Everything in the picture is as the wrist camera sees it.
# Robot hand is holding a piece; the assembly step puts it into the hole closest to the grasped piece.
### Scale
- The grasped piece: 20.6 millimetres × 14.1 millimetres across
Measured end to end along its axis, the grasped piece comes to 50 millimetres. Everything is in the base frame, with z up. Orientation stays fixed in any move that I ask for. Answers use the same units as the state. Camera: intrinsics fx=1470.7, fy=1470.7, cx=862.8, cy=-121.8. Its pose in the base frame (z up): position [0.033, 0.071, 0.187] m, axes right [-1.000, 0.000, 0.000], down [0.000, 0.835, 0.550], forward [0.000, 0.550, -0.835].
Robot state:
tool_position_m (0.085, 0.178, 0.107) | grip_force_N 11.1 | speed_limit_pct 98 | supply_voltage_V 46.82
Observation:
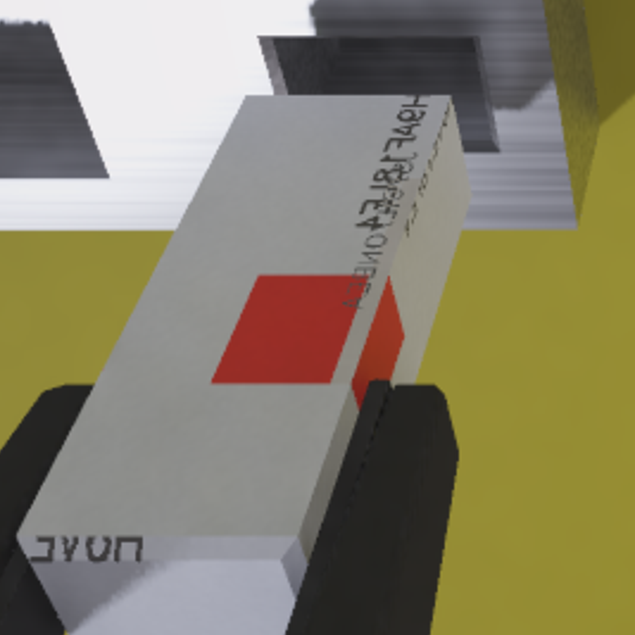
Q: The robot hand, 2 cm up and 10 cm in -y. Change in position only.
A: (0.000, -0.100, 0.020)
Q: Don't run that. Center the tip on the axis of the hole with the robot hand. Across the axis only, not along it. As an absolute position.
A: (0.085, 0.178, 0.107)
